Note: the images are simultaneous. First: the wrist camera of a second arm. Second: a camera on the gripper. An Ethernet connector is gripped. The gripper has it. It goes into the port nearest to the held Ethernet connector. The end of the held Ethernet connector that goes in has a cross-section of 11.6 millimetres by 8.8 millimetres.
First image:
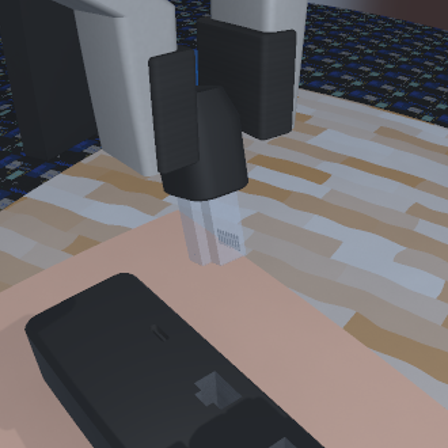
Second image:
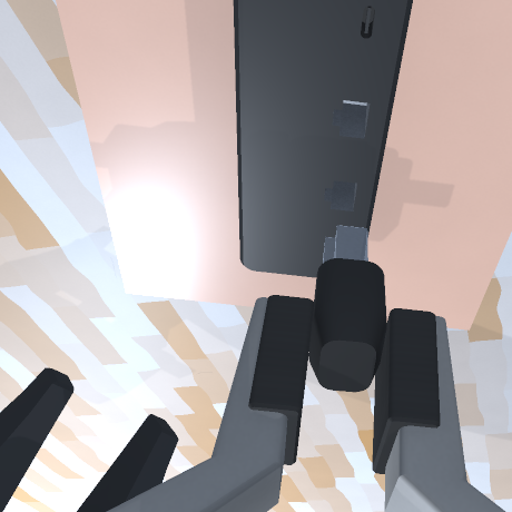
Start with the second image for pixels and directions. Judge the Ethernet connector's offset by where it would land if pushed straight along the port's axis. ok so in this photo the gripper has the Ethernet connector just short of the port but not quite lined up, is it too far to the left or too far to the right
too far to the right
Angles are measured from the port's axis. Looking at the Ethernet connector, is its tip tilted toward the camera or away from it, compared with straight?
away
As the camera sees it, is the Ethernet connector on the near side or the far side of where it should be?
the far side
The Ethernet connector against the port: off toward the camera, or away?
away
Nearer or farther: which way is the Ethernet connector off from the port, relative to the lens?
Farther
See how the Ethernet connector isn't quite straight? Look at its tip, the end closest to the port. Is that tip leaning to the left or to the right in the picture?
Left
